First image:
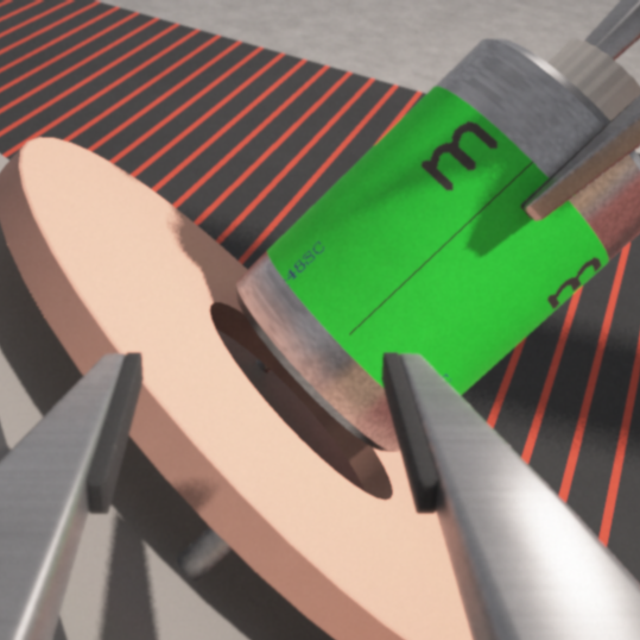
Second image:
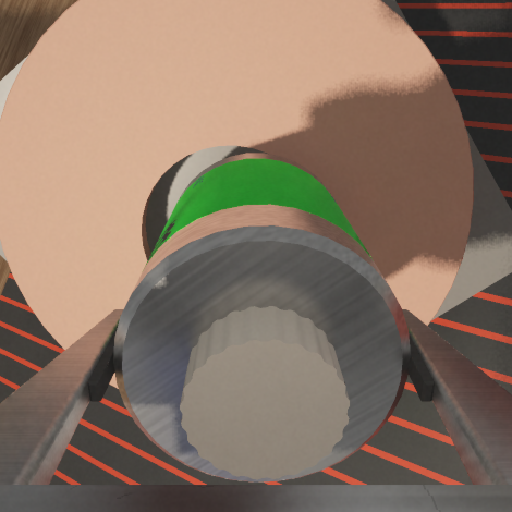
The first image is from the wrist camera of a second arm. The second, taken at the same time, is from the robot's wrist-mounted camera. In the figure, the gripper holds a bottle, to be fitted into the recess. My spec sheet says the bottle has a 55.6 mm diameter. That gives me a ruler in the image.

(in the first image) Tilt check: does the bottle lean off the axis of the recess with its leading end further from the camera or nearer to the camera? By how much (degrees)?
nearer, 1 deg
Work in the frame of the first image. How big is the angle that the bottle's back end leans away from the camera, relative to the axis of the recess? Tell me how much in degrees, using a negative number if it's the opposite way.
1
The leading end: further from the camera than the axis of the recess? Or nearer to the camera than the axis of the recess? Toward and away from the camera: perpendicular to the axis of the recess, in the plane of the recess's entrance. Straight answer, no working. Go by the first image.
further
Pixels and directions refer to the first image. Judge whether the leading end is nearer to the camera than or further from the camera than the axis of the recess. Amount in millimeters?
further, 7.7 mm
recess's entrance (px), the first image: (302, 397)
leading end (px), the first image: (312, 369)
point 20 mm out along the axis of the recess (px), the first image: (366, 338)
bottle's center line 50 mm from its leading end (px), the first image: (468, 222)
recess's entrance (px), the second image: (231, 237)
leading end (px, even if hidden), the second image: (256, 238)
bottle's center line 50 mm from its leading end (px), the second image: (259, 302)
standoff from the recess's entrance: 4.8 mm
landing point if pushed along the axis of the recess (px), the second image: (256, 234)
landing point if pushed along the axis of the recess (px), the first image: (298, 382)
